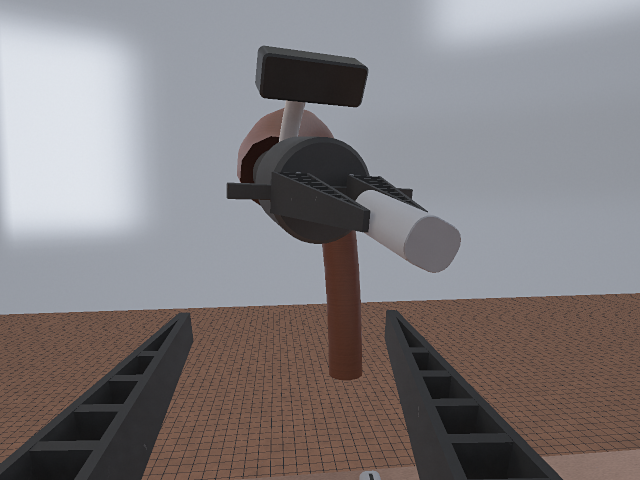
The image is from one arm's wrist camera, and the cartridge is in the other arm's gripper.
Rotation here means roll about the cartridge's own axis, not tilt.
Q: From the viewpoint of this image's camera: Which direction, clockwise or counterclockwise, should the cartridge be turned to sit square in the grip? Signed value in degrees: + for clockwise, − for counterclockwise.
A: -24
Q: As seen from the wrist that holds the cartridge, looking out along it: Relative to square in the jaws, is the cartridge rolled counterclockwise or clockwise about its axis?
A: Counterclockwise
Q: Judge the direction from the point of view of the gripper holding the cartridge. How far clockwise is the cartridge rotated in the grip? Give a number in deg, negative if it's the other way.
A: -24
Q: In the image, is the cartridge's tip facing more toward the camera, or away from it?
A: Toward
